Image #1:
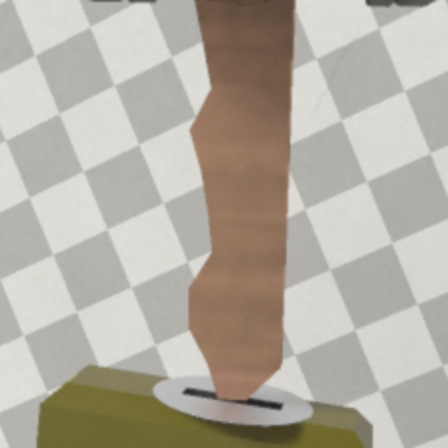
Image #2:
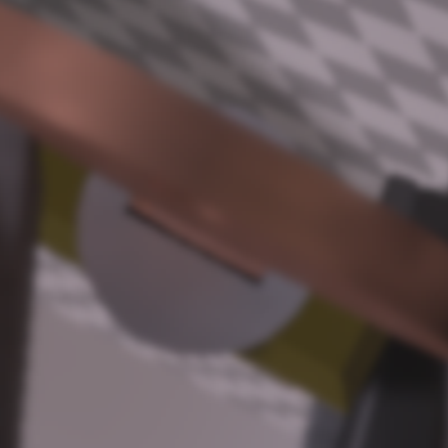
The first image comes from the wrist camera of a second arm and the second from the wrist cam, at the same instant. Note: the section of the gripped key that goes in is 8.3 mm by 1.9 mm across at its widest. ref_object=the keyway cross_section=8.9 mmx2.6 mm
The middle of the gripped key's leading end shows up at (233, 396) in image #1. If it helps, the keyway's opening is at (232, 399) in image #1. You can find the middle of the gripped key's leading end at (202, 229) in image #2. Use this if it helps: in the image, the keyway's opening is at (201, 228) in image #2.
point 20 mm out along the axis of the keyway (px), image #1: (265, 169)
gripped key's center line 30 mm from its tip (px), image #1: (242, 36)
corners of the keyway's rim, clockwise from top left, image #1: (186, 387), (283, 403), (281, 411), (181, 394)
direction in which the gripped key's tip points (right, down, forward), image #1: [-0.01, 0.96, 0.27]
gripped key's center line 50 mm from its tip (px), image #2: (207, 168)
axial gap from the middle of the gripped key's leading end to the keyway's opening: 0 mm
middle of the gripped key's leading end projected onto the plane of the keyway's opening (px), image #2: (202, 229)
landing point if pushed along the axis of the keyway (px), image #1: (232, 399)
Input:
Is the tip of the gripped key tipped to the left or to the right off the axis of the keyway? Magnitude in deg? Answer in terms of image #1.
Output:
right, 6°
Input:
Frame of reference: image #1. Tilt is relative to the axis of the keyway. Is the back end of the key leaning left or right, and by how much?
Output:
Left, 6°
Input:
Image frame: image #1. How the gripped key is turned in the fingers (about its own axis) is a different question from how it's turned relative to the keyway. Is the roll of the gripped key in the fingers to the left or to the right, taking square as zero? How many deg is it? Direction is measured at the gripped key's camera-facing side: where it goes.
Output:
left, 27°
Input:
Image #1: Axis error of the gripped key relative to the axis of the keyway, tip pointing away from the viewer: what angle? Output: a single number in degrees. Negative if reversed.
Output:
0
